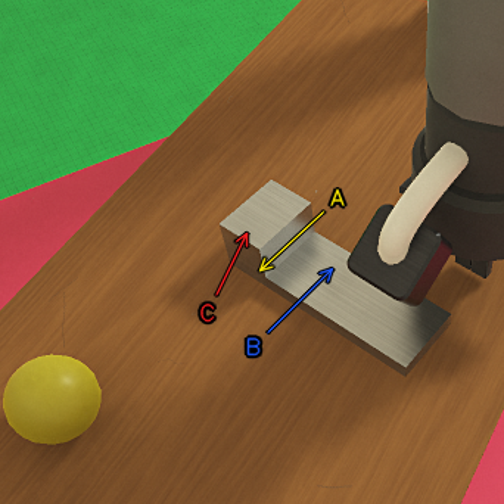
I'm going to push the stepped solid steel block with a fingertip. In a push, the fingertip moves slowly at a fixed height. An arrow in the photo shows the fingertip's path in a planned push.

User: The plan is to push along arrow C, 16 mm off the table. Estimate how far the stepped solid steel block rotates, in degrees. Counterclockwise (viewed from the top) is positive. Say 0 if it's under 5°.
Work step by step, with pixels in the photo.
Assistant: The push goes from (216, 294) to (246, 233).
In the photo, it goes mostly up.
The center of mass is at (311, 265). Projected to the push's height, it's at (310, 261).
The push's line passes left of the center of mass.
Pushing up, left of the center of mass, turns it clockwise.
Answer: -15
